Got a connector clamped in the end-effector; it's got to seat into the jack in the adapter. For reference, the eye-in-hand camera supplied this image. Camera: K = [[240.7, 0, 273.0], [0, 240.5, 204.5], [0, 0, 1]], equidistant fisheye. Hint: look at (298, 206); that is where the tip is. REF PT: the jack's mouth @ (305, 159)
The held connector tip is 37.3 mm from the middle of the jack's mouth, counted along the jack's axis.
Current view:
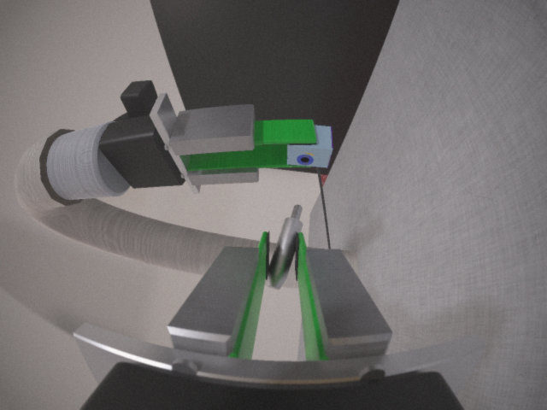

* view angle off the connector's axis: 62°
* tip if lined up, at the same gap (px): (302, 207)
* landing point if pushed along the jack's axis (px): (301, 158)
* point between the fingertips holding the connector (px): (282, 249)
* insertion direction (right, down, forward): [0.11, -0.88, 0.46]

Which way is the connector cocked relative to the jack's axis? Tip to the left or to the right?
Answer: right

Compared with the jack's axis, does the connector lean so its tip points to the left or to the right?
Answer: right
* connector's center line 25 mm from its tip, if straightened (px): (295, 245)
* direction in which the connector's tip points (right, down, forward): [0.30, -0.85, 0.44]

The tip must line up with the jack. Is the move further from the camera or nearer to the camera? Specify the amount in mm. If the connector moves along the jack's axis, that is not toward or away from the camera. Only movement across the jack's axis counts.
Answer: further, 2 mm
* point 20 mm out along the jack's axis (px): (303, 184)

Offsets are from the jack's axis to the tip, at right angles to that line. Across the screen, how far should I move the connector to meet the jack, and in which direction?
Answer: 2 mm to the right
